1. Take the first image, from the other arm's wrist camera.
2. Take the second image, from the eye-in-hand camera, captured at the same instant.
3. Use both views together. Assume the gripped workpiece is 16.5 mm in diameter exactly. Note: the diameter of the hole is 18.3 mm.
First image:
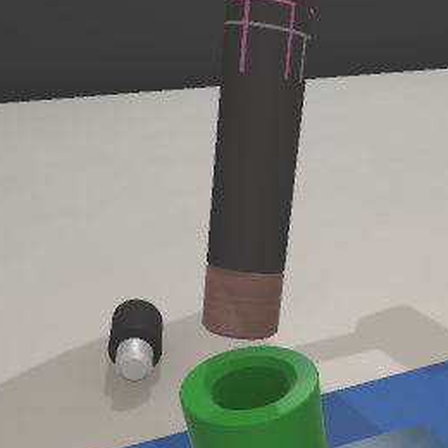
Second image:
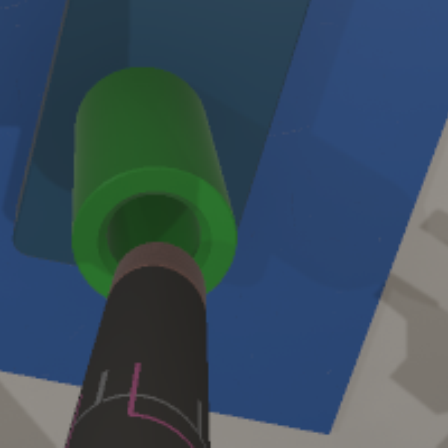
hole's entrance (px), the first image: [249, 381]
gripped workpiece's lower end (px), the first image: [239, 330]
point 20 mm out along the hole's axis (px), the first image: [235, 304]
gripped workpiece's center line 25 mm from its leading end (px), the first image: [250, 214]
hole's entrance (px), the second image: [154, 241]
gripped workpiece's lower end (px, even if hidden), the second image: [159, 287]
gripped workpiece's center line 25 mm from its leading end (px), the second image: [151, 344]
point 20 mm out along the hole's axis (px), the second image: [162, 312]
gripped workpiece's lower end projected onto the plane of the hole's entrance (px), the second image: [153, 242]
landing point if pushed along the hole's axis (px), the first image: [248, 381]
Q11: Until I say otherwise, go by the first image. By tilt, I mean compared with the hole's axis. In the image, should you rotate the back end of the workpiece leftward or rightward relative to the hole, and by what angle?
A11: Leftward, 15°
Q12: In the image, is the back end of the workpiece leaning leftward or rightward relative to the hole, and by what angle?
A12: Rightward, 15°
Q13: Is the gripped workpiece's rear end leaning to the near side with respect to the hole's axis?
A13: no
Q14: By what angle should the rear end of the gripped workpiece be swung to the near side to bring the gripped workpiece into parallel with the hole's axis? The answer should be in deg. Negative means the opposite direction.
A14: 14
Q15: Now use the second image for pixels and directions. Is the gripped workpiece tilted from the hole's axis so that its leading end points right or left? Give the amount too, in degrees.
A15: right, 5°
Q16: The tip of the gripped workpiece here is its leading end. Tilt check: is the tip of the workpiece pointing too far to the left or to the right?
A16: right
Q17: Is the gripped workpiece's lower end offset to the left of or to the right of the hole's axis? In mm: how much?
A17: 0 mm
